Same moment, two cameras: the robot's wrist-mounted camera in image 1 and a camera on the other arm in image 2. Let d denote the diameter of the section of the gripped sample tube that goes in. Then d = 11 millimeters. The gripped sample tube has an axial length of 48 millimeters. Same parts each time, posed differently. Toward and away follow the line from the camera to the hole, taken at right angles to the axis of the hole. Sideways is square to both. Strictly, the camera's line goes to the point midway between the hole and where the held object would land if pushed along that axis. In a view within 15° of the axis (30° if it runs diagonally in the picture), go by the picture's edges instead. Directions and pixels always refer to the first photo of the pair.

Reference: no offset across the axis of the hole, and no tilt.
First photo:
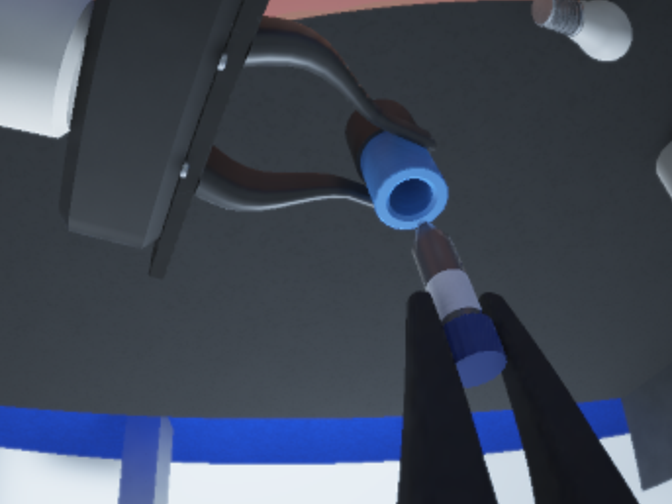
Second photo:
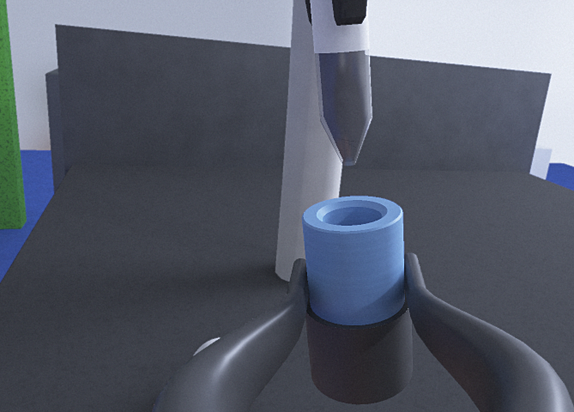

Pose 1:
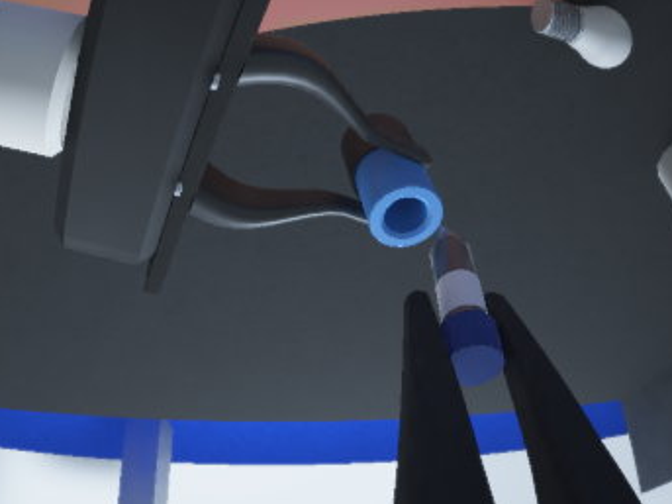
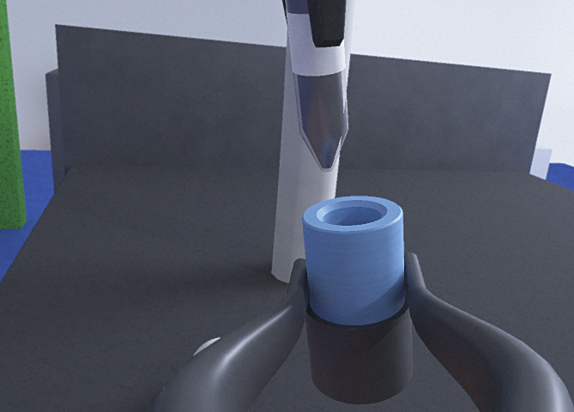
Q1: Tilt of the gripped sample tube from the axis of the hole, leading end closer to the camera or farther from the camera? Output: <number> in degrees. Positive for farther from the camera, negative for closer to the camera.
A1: 8

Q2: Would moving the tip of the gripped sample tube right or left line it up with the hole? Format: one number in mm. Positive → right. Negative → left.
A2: -9
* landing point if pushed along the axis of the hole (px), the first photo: [436, 212]

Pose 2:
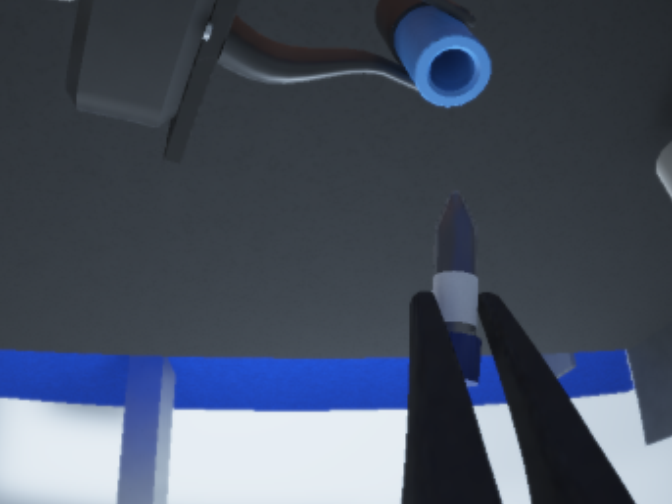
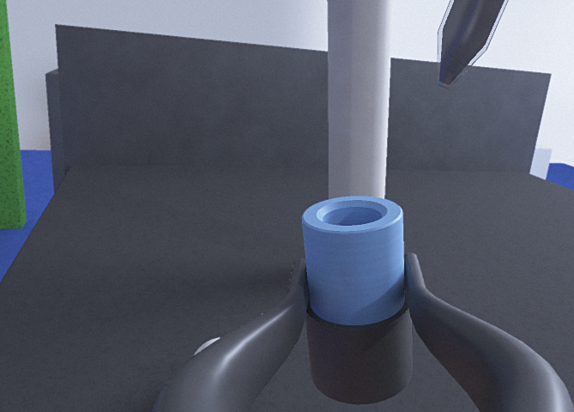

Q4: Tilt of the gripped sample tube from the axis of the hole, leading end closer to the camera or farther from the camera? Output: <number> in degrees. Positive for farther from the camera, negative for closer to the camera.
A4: -10

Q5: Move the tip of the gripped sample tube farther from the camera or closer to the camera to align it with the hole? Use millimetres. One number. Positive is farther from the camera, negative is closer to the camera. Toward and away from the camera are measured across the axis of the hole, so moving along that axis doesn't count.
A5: -15

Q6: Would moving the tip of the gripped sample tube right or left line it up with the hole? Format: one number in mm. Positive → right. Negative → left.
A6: 16
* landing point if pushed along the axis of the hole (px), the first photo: [429, 135]

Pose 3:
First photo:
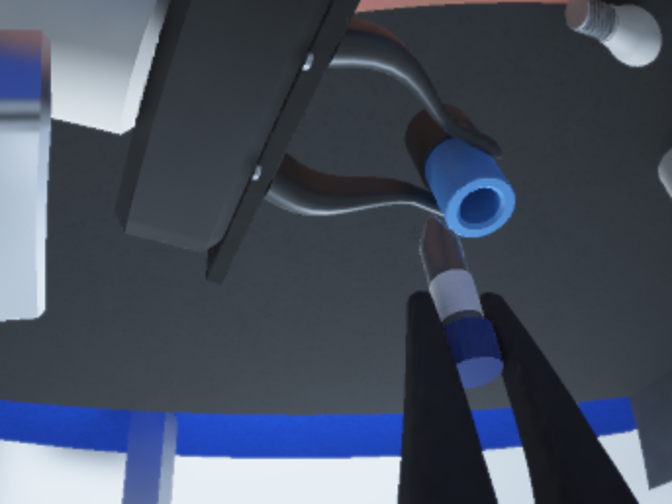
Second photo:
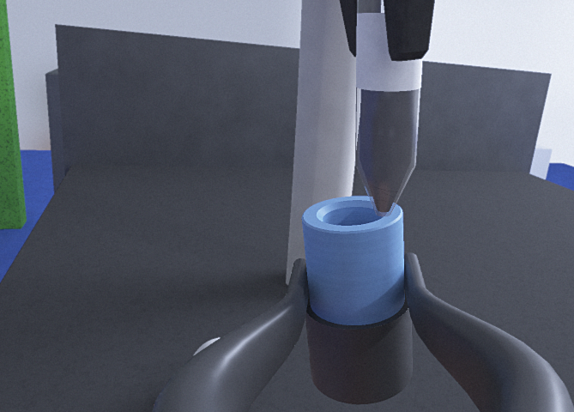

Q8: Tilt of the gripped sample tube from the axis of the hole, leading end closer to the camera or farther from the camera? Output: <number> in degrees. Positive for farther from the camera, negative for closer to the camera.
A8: -1

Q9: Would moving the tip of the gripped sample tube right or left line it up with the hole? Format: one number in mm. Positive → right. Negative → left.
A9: 14
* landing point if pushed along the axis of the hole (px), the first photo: [425, 205]

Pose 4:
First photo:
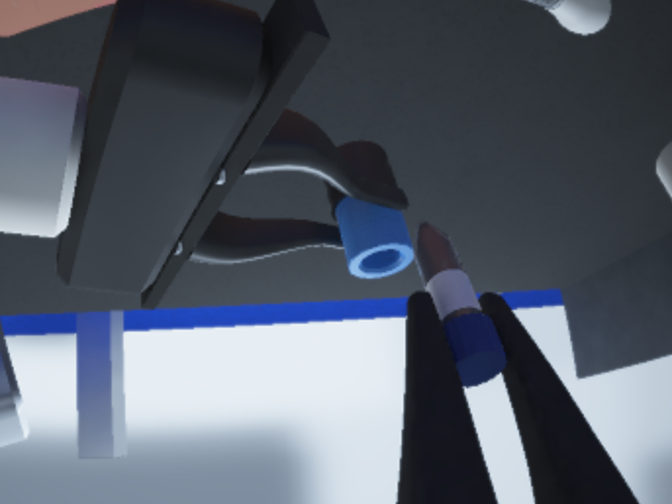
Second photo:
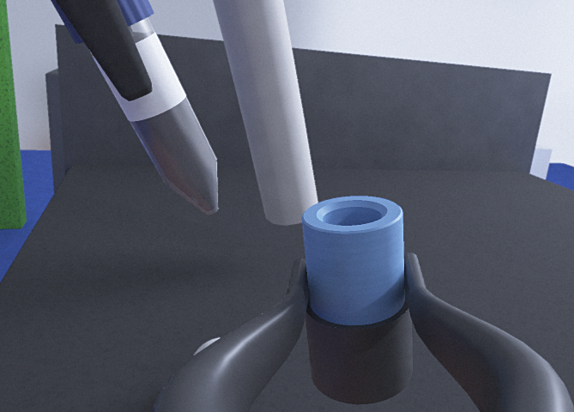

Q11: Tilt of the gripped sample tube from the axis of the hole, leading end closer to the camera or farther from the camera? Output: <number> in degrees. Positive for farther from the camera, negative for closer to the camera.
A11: 18

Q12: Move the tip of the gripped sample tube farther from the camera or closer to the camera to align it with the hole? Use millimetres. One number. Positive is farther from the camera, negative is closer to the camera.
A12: 26

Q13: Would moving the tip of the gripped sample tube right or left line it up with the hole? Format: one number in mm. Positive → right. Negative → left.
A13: -15
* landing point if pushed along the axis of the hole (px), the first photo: [417, 207]
